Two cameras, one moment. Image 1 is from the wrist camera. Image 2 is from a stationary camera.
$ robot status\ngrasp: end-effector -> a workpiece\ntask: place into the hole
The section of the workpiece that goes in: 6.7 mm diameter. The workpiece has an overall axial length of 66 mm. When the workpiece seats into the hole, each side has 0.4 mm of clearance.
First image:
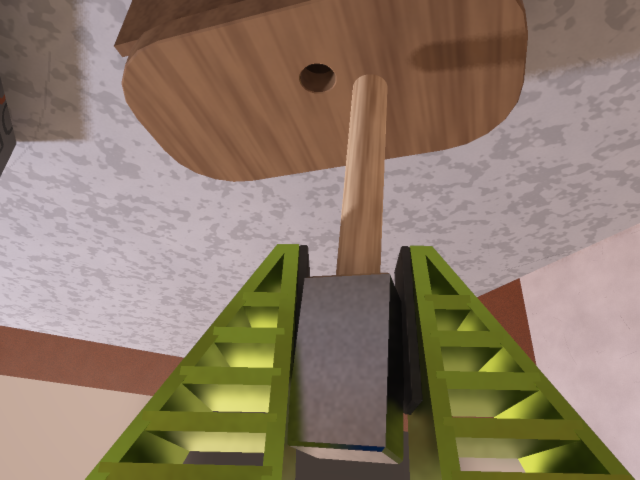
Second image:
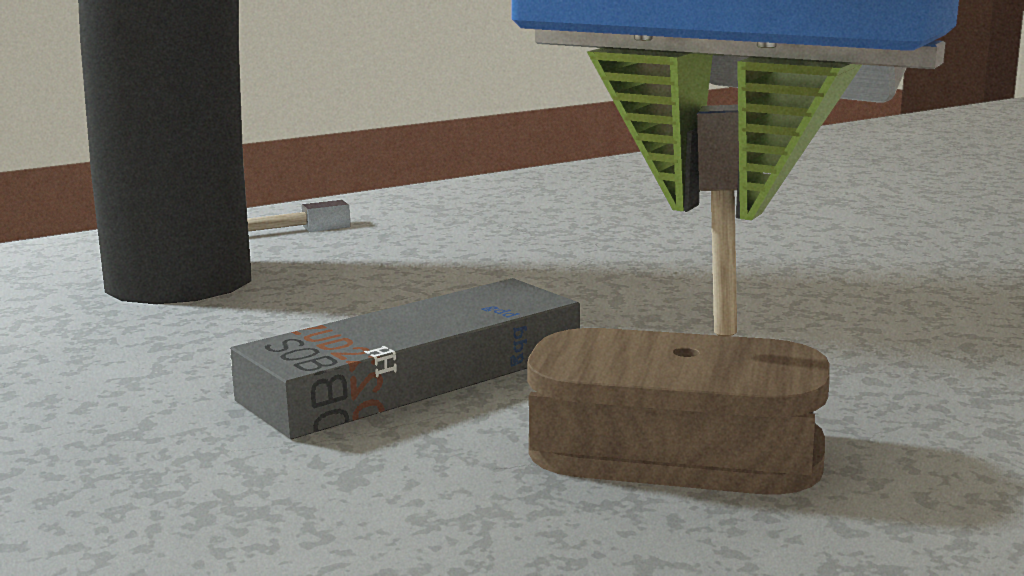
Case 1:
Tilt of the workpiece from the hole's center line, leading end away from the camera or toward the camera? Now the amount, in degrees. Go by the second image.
1° toward
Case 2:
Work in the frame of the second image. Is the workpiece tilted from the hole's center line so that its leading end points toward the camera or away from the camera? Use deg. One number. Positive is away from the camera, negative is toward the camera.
-1
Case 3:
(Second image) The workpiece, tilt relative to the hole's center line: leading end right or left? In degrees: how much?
3° right
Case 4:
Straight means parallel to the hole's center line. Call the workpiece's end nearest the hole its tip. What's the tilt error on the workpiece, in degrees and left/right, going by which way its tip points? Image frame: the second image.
3° right
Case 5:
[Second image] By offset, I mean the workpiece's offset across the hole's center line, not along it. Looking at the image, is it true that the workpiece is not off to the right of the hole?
No
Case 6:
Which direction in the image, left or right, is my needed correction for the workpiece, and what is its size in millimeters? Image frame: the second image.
Left, 11.3 mm
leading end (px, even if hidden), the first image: [370, 86]
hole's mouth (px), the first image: [317, 79]
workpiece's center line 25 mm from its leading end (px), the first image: [363, 188]
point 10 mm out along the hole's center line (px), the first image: [315, 113]
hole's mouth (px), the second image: [686, 352]
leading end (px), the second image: [725, 333]
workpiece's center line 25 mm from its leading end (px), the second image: [723, 251]
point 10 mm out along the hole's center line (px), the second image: [687, 320]
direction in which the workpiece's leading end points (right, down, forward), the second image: [0.07, 0.96, 0.27]
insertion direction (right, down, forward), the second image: [0.02, 0.95, 0.30]
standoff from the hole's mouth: 6.4 mm
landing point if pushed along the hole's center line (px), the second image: [724, 353]
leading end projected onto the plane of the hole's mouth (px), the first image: [369, 64]
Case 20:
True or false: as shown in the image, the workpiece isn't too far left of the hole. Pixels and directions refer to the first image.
True
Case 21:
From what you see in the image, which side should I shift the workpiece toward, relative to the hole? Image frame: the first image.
The left
